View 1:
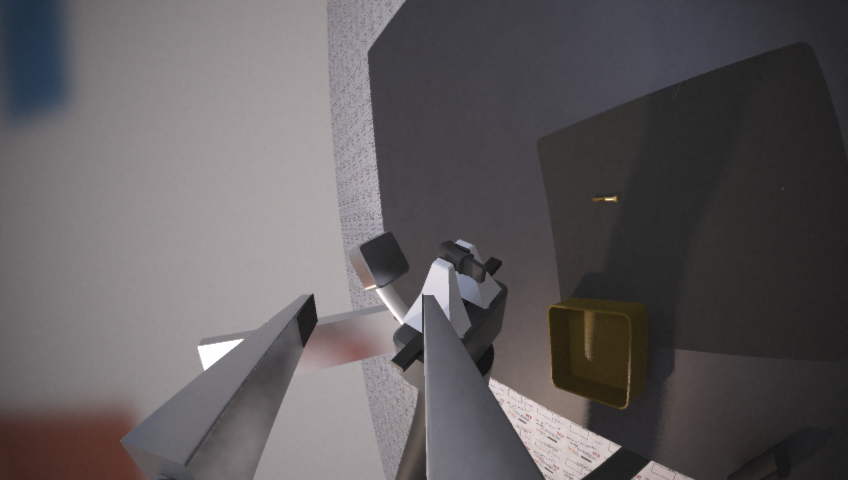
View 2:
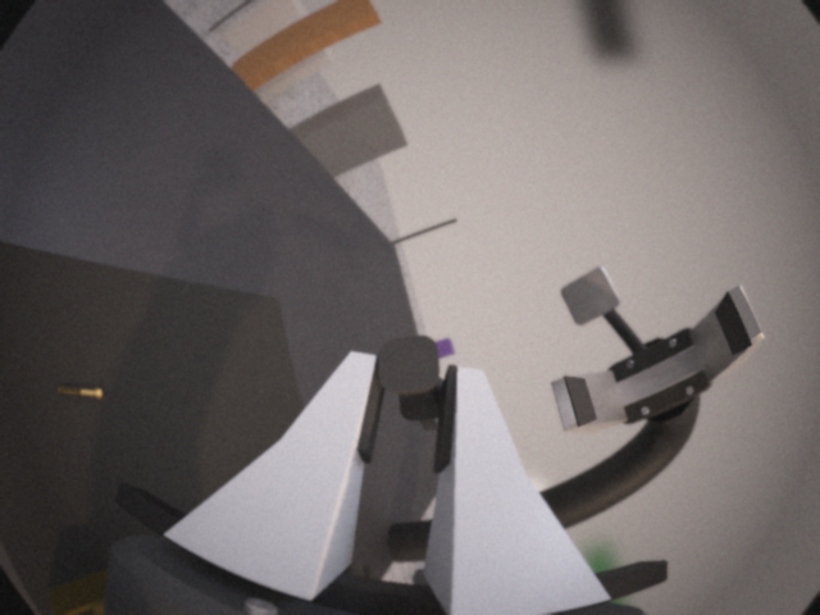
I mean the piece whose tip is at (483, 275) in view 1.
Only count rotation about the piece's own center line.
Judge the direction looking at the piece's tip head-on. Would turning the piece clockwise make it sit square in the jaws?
No
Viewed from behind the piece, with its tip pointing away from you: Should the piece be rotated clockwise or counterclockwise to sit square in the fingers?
Clockwise
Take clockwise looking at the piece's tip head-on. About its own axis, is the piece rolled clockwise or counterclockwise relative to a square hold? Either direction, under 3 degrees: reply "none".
Clockwise
